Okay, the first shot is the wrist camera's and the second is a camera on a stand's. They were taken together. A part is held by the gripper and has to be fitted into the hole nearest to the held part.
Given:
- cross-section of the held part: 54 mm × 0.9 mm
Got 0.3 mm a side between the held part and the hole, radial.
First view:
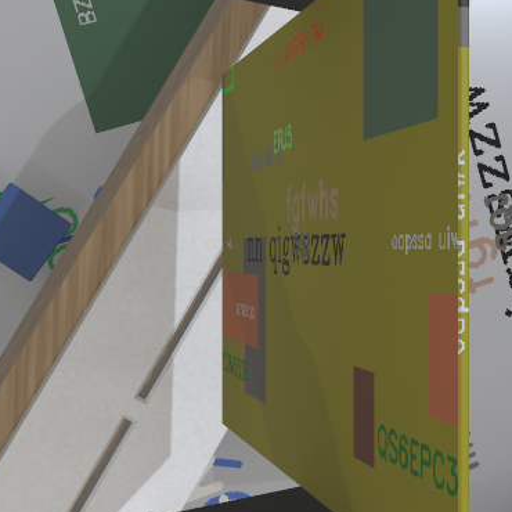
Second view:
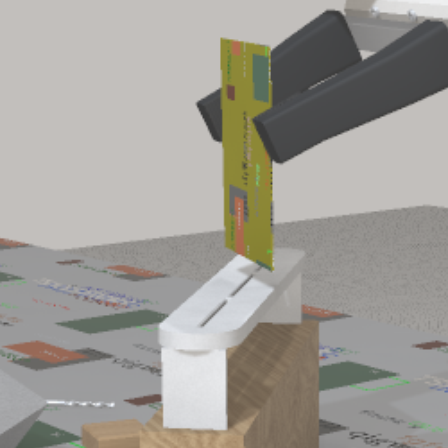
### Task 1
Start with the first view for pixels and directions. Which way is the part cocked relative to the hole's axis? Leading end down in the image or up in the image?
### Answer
Down
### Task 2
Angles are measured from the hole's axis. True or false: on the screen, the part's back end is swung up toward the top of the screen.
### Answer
True
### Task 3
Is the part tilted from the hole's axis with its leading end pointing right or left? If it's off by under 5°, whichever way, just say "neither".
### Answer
neither
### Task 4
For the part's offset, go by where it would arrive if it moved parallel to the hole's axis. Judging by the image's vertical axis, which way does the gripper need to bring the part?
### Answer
Down
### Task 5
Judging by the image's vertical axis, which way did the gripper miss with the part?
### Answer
Up
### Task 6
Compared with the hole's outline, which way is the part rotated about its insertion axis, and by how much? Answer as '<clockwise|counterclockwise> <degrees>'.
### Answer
counterclockwise 30
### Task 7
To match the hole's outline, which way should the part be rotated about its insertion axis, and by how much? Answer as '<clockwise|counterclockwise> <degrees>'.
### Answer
clockwise 30
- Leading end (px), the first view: [224, 249]
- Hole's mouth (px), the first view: [226, 253]
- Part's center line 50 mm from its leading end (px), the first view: [320, 249]
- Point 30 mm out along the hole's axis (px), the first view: [266, 263]
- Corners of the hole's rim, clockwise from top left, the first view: [301, 116], [308, 120], [148, 395], [140, 391]
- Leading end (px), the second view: [248, 259]
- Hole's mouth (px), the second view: [242, 283]
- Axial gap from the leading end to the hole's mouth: 10.2 mm
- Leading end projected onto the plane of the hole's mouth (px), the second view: [248, 284]
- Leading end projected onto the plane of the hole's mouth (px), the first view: [213, 246]
